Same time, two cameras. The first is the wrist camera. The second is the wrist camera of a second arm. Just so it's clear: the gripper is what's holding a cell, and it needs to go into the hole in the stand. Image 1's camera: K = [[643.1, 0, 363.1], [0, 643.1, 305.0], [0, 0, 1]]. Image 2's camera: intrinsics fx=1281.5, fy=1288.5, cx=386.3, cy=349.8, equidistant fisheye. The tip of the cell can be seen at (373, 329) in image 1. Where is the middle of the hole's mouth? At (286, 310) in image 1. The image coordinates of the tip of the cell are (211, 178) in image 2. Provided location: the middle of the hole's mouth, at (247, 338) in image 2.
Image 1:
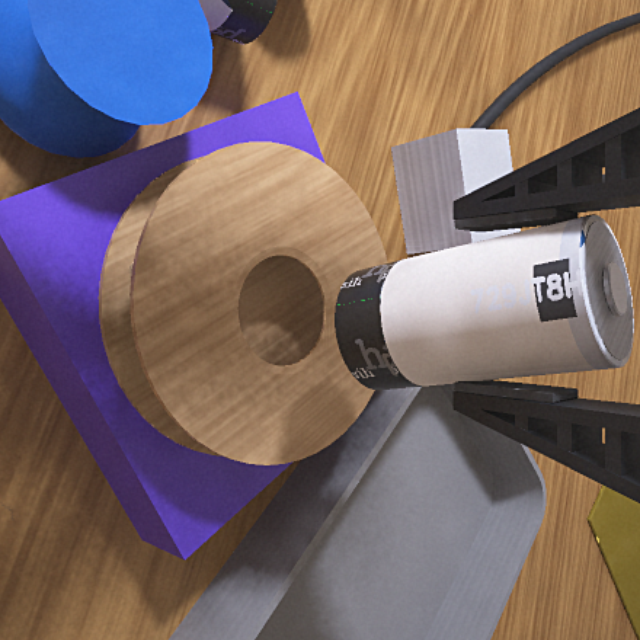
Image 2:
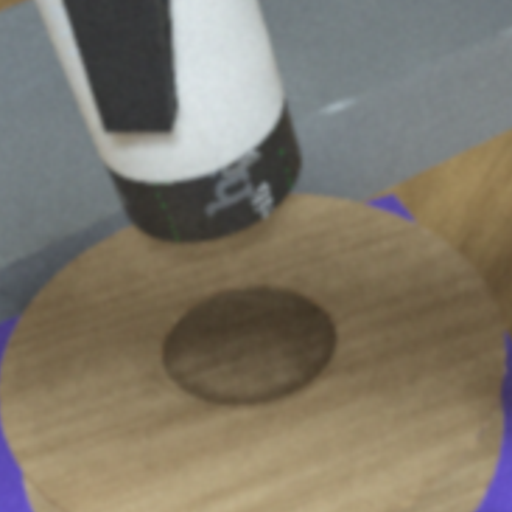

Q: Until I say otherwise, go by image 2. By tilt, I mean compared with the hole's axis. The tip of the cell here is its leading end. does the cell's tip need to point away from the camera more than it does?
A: no
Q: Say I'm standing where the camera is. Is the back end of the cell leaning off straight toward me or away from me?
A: Toward
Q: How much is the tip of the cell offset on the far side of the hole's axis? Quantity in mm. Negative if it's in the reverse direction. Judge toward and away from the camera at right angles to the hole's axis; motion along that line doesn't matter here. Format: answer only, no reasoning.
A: 5
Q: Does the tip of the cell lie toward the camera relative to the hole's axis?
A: No
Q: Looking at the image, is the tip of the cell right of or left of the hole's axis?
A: Left
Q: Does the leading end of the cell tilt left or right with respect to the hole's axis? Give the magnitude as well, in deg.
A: Right, 8.6°
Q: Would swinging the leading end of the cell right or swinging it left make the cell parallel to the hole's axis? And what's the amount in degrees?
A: Left, 8.6°
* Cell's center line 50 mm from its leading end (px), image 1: (610, 289)
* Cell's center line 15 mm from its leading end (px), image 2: (182, 95)
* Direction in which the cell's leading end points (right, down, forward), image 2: [0.17, 0.64, 0.75]
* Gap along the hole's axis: 26 mm
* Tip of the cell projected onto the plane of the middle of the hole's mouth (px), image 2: (233, 316)
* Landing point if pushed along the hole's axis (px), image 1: (296, 330)
